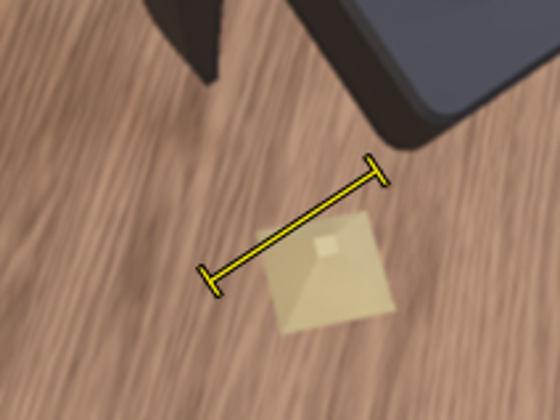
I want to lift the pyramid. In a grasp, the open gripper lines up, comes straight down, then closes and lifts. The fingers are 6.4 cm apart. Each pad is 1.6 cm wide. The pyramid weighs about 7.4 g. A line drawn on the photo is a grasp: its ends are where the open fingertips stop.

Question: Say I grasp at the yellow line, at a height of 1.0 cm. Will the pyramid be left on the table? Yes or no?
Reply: Yes
